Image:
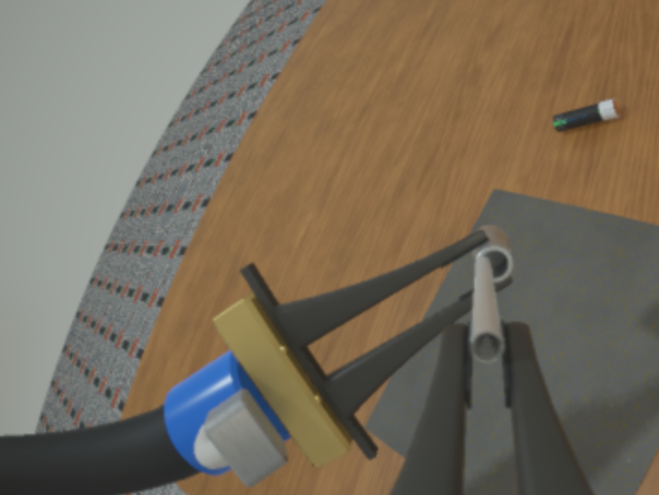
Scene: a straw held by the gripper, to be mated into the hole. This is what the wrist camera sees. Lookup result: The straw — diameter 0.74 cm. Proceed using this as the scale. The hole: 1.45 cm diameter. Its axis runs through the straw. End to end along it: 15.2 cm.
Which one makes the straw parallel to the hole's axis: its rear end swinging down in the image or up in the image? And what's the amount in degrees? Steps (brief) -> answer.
Tip at (483, 263)
50 mm back along its center line: (483, 278)
If it were straight, that would be at (485, 286)
The difference has a component of 8.0 px up in the image
At about 2.39 px/mm, that's 8.0 / 2.39 = 3.3 mm
Its rear end leans asin(3.3 / 50) = 4° that way, so its tip points down in the image
Final answer: 4° down

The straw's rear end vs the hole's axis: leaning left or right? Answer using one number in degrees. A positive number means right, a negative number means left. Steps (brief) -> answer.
Tip at (483, 263)
50 mm back along its center line: (483, 278)
If it were straight, that would be at (485, 286)
The difference has a component of 2.0 px left
At about 2.44 px/mm, that's 2.0 / 2.44 = 0.8 mm
Its rear end leans asin(0.8 / 50) = 1° that way, so its tip points right
Final answer: -1

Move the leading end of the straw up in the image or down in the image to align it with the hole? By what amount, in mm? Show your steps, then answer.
Tip at (483, 263), hole at (494, 264)
Gap along the axis ≈ 1.6 mm
Pushed straight in, it lands at (483, 263)
Its miss has a component of 1.2 px up in the image
Scale that way ≈ 1.96 px/mm
Offset = 1.2 / 1.96 = 0.6 mm
Final answer: 0.6 mm down
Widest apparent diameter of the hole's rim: 29 px
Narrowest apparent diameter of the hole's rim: 28 px
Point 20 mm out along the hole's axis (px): (496, 272)
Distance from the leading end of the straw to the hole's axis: 5.8 mm
